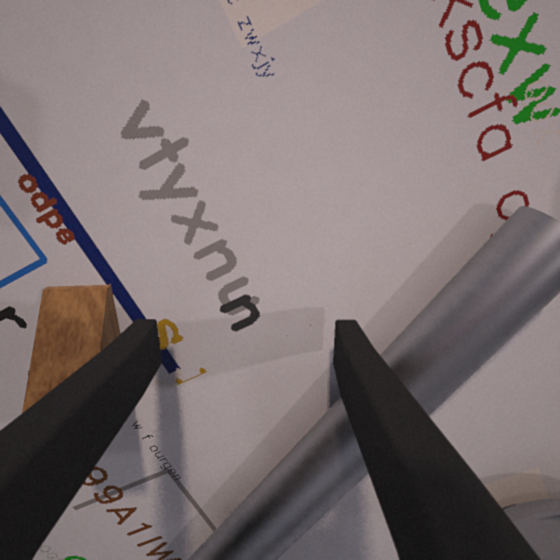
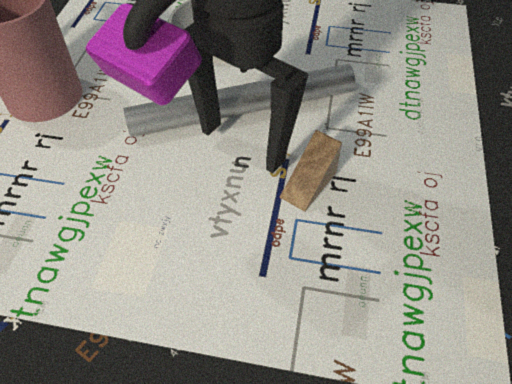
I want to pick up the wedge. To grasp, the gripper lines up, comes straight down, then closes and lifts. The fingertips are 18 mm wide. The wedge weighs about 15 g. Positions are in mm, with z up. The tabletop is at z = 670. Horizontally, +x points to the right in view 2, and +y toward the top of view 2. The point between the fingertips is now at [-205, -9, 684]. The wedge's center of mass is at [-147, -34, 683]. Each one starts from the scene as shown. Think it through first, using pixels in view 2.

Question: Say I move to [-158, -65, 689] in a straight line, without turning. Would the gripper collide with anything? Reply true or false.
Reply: Path of the gripper's tip: [242, 145] to [303, 195]
Height above the table: 14 mm to 19 mm
After 13 mm, a finger hits the wedge at [296, 166].
Answer: true

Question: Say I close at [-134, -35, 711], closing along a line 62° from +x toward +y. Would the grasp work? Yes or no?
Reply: Open fingertips: [319, 174] and [350, 122]
Their height above the table: 41 mm
Way in: clear.
Between the pads: nothing. They close 3 mm short of it.
Answer: No

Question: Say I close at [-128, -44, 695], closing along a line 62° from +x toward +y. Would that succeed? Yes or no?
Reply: Open fingertips: [325, 197] and [355, 143]
Their height above the table: 25 mm
Way in: clear.
The fingers overlap it by 12 mm from their tips.
They only catch its edge, so the first finger pushes it aside.
Answer: No

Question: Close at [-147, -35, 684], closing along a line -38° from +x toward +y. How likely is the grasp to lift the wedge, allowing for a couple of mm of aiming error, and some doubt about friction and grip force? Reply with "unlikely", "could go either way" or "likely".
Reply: Open fingertips: [284, 152] and [347, 187]
Their height above the table: 14 mm
Way in: clear.
The fingers overlap it by 19 mm from their tips.
Width at the pads: 23 mm
Once gripped, the pads press on it head-on.
Weight: about 15 g
Center of mass: [314, 169], 1 mm horizontally from the middle of where it's gripped
The pads can hold that.
Answer: likely

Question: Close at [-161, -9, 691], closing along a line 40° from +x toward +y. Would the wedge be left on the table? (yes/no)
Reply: Open fingertips: [268, 157] and [322, 122]
Their height above the table: 21 mm
Way in: clear.
Between the pads: nothing. They close 4 mm to the side of it.
Answer: yes

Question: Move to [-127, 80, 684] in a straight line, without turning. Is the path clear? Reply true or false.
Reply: Path of the gripper's tip: [242, 145] to [327, 76]
Height above the table: 14 mm to 14 mm
After 15 mm, a finger hits the steel rod at [226, 110].
Answer: false

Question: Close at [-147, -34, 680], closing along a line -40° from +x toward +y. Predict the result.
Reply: Open fingertips: [284, 154] and [345, 191]
Their height above the table: 10 mm
Way in: clear.
The fingers overlap it by 24 mm from their tips.
Width at the pads: 24 mm
Once gripped, the pads press on it head-on.
Weight: about 15 g
Center of mass: [314, 169], 1 mm horizontally from the middle of where it's gripped
The pads can hold that.
Answer: It's held firmly, and lifts cleanly.
